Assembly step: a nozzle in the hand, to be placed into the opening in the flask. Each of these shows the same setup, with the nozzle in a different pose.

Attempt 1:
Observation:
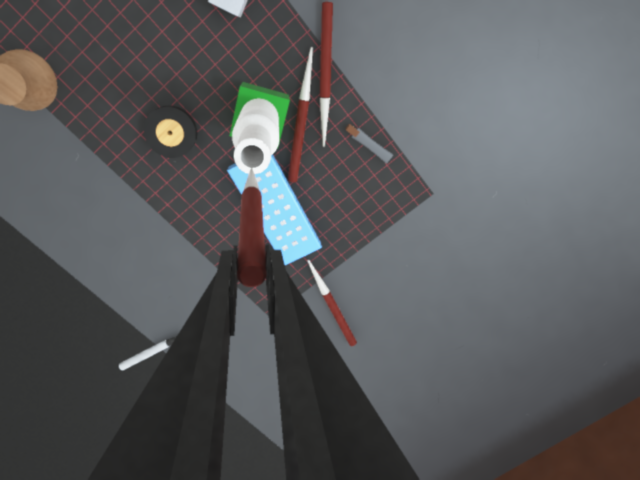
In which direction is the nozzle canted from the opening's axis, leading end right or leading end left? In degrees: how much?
3 deg left

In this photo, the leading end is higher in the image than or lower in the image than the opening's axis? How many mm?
4 mm lower

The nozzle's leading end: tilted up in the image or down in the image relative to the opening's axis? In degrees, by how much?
0 deg

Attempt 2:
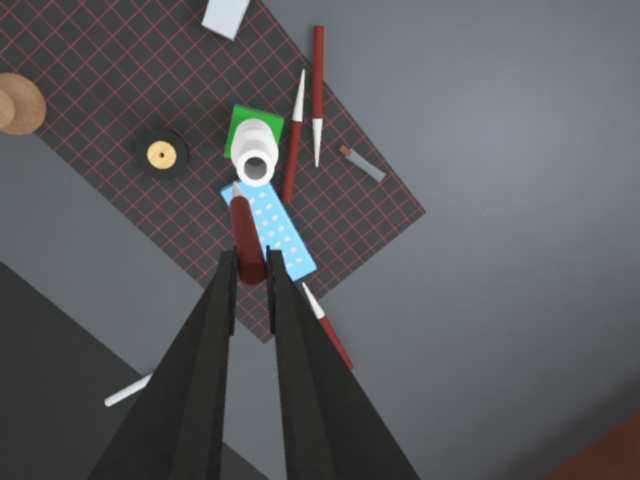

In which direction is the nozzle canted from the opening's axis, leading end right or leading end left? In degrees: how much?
4 deg left

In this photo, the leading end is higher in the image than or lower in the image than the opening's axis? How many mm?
7 mm lower

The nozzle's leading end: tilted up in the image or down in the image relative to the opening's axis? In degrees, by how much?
1 deg up

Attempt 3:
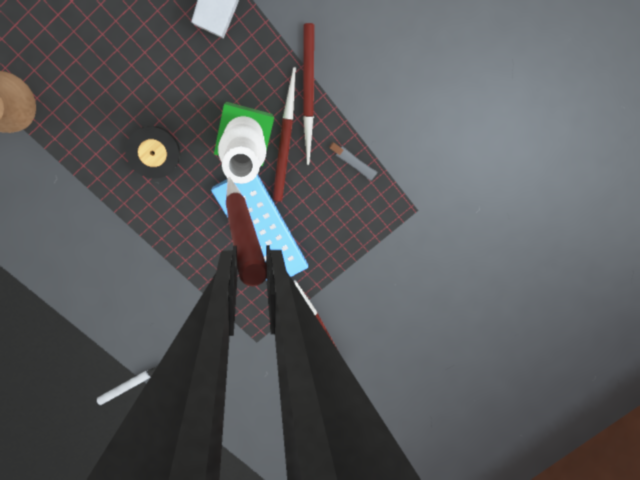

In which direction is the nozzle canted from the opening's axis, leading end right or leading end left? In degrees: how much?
6 deg left

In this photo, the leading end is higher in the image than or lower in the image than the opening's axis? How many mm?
6 mm lower

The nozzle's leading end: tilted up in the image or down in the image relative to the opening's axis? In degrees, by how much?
2 deg up
